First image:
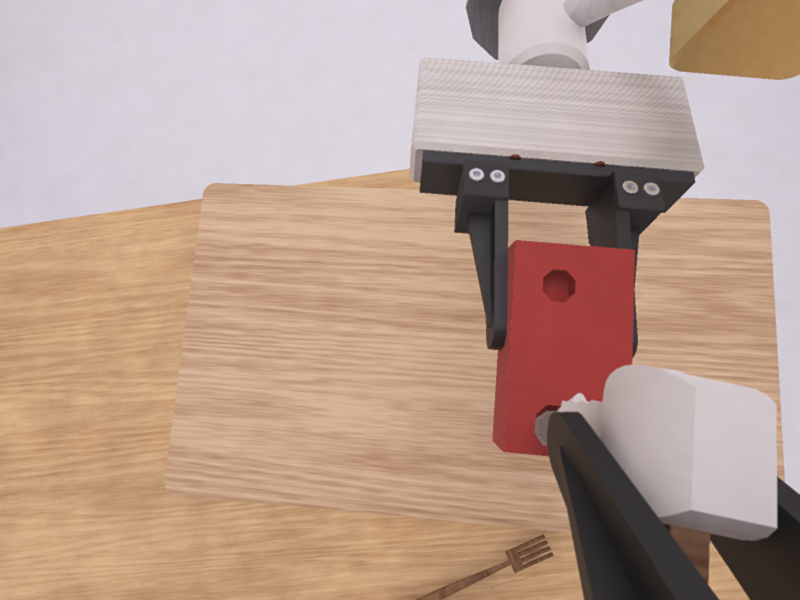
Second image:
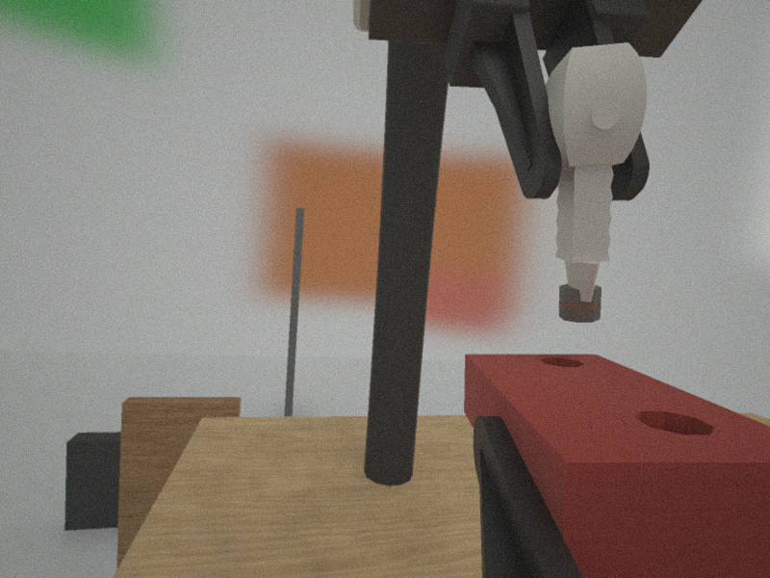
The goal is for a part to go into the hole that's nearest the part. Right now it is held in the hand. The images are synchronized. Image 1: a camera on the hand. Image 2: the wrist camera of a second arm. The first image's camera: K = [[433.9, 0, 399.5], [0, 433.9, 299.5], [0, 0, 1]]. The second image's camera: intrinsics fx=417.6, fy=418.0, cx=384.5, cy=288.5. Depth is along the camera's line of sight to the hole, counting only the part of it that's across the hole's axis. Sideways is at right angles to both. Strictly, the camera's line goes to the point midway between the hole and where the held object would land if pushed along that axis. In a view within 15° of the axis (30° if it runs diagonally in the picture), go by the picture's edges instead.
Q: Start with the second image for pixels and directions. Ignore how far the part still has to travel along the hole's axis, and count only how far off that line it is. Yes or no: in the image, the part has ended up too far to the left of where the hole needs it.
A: No

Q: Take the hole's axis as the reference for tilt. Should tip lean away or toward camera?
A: toward

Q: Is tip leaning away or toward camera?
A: away

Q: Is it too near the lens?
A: No

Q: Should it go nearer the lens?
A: Yes

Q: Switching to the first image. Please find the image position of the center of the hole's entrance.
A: (553, 422)

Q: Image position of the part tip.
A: (550, 429)

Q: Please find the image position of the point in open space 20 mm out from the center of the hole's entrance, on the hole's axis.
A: (577, 433)

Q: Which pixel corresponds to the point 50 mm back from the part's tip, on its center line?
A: (658, 444)

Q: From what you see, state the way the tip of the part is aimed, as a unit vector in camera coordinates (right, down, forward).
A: [-0.06, 0.23, 0.97]

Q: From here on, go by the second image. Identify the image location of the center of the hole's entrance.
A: (561, 362)

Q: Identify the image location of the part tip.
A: (579, 318)

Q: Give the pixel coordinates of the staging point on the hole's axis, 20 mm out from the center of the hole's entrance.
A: (563, 291)

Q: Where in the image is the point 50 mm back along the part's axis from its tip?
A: (584, 131)

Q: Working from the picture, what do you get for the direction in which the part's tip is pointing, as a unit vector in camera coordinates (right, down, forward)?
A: [0.05, 0.98, 0.17]

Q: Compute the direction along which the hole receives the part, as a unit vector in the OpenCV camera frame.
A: [0.00, 1.00, 0.06]

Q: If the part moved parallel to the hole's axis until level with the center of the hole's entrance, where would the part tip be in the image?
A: (577, 361)

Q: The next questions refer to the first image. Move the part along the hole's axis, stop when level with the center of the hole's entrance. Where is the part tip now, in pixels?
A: (538, 422)

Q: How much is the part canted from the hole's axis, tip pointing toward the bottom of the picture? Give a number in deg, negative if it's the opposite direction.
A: +7

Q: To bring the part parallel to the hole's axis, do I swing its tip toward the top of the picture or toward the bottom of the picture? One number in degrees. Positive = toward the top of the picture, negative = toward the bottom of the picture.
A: +7
